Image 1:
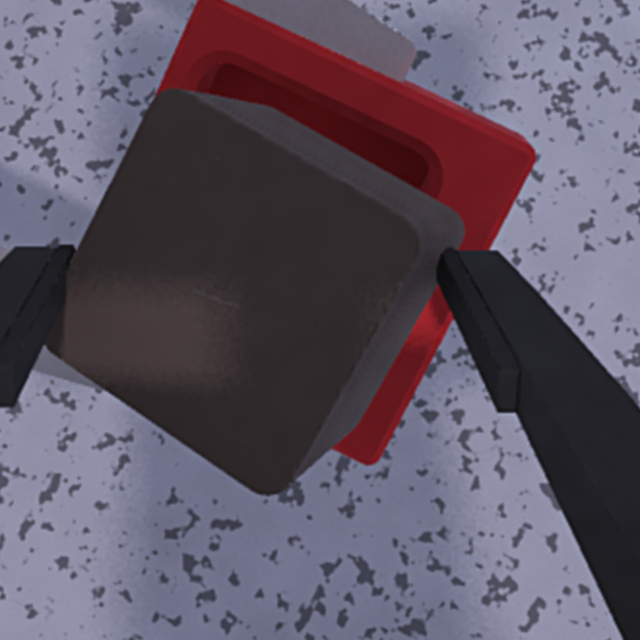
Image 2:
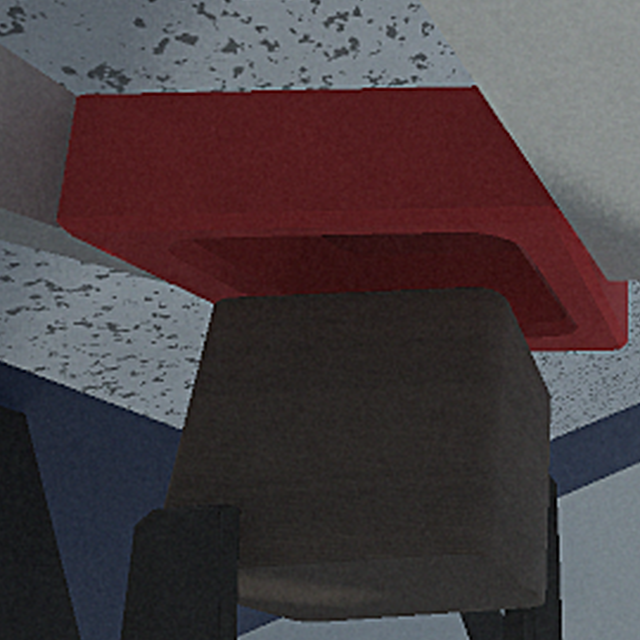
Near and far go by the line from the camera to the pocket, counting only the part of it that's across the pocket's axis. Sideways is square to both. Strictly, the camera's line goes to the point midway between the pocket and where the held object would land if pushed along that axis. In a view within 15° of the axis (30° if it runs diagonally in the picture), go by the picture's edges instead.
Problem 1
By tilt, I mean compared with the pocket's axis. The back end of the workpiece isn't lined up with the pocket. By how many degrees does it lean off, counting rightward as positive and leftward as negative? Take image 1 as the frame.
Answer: -10.5°
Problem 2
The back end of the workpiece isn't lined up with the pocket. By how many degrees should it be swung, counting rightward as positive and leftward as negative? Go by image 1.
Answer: +10.5°
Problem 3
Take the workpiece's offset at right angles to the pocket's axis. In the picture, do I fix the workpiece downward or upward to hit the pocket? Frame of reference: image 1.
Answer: Fix it upward in the picture.
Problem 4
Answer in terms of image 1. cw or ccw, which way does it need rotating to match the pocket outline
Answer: ccw
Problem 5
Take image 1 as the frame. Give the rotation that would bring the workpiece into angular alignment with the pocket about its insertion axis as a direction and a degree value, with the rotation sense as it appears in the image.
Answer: anticlockwise 2.3 deg
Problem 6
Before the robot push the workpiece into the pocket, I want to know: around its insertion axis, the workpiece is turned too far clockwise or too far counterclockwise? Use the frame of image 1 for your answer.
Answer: Too far clockwise
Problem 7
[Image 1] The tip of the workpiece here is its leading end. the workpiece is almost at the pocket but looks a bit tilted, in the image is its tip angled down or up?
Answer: its tip is angled down.
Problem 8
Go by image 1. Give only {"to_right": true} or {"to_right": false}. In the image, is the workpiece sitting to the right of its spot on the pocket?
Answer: {"to_right": true}
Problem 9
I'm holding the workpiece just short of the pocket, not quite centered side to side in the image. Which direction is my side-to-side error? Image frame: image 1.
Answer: Rightward.
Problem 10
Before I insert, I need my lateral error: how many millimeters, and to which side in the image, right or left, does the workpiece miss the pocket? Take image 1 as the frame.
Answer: 5.7 mm, right
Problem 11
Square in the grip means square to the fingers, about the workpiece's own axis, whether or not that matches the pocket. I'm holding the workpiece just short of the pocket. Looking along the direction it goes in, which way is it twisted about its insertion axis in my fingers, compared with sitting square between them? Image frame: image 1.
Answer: Clockwise
